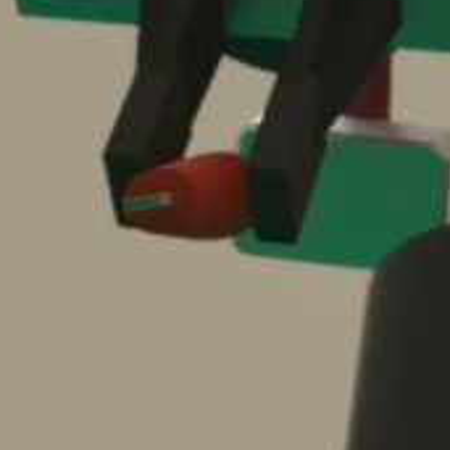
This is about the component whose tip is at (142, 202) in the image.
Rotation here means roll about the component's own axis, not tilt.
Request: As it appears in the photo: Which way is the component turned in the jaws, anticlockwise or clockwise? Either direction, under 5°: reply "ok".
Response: anticlockwise
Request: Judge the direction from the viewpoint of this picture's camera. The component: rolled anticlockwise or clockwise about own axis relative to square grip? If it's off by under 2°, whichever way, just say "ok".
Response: anticlockwise
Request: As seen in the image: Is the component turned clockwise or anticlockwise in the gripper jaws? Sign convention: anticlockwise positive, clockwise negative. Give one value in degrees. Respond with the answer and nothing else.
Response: 14.5
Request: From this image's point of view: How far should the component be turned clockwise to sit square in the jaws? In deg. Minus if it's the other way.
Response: 14.5
